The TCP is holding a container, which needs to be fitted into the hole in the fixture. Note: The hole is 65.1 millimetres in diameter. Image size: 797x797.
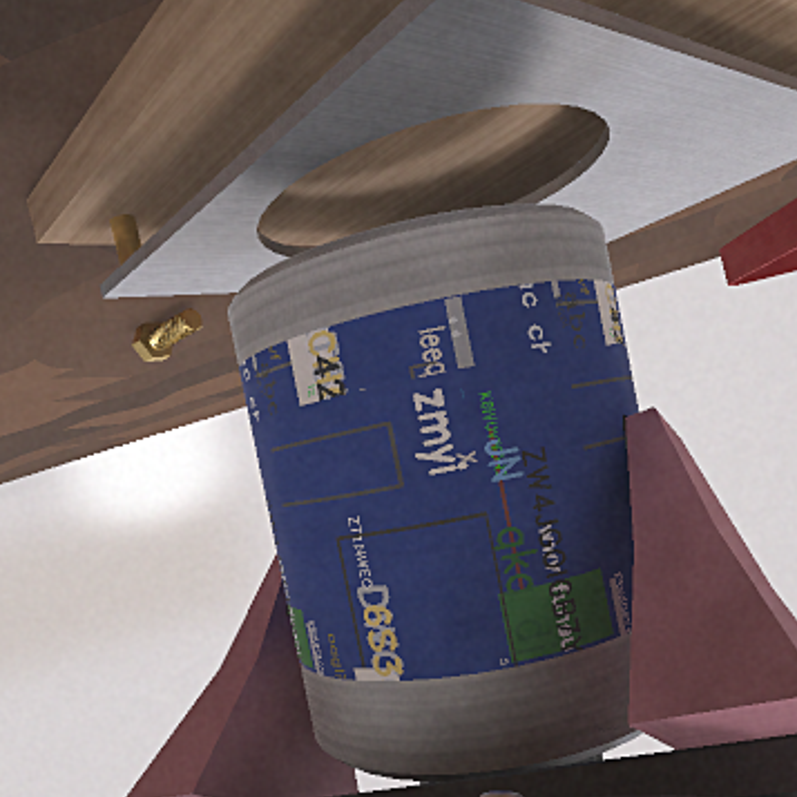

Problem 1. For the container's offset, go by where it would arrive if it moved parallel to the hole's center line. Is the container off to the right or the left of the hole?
It's off to the left.

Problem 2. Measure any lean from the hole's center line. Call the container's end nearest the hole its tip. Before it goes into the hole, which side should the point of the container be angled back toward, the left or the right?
It should be angled back toward the left.

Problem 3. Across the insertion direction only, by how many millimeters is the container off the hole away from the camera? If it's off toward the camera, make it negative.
-10.6 mm

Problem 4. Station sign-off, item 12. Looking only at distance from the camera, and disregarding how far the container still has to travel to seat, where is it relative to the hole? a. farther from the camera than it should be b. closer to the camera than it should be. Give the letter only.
b
